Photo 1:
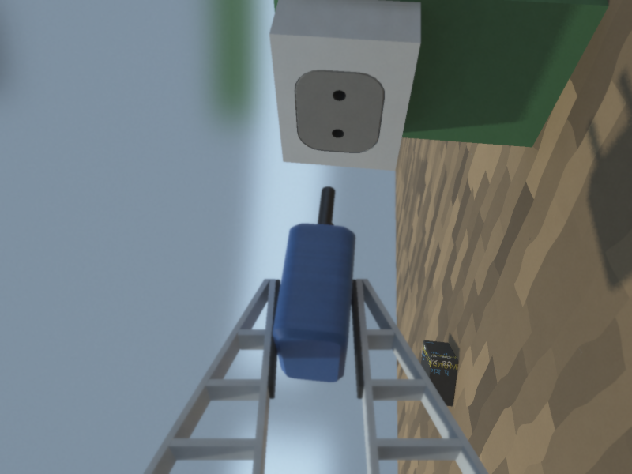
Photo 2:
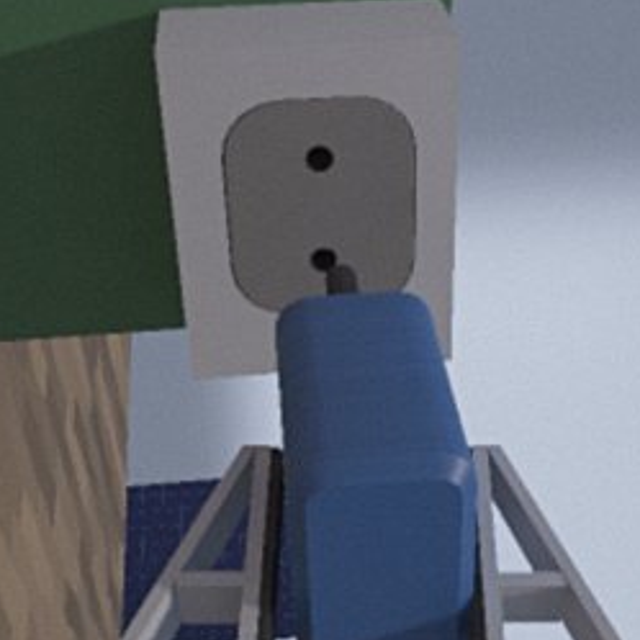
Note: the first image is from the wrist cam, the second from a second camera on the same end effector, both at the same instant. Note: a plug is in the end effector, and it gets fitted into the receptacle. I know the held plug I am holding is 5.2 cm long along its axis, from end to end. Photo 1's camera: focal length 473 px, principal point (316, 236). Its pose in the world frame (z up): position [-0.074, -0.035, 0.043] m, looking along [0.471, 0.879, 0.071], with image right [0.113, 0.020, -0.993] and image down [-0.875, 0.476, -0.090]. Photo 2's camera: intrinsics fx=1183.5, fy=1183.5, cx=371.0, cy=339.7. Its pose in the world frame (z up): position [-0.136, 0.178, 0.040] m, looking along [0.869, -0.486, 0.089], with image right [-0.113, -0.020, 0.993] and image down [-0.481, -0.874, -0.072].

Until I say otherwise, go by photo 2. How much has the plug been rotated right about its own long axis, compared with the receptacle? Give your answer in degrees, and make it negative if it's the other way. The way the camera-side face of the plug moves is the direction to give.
0.0
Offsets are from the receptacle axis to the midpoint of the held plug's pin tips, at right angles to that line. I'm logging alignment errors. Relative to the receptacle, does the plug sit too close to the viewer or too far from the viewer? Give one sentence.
It sits too close to the viewer.
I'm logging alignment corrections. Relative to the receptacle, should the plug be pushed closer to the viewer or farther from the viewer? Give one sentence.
It should be pushed farther from the viewer.
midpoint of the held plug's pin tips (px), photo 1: (328, 207)
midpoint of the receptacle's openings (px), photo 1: (338, 115)
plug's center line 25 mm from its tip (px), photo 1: (320, 274)
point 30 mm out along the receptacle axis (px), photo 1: (330, 177)
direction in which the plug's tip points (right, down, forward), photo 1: [0.11, -0.84, 0.54]
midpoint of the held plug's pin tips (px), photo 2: (342, 335)
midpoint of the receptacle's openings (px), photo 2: (321, 210)
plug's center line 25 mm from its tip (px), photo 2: (359, 445)
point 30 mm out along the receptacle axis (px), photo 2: (337, 300)
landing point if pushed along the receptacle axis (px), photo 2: (319, 204)
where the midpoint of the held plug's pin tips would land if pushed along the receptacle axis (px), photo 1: (339, 117)
